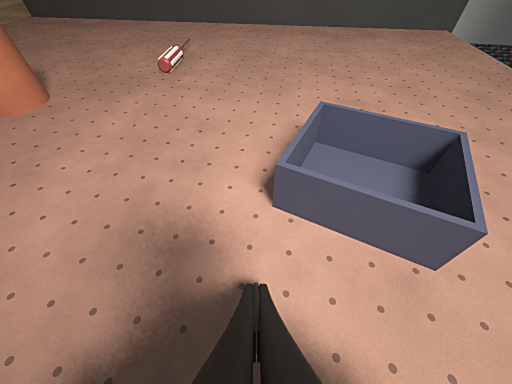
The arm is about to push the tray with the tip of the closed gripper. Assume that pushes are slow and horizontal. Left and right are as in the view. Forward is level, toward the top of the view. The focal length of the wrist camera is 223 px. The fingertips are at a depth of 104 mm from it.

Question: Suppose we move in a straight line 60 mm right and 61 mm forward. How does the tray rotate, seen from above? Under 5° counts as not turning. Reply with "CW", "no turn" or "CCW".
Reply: no turn

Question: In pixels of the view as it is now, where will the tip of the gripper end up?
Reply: [348, 195]
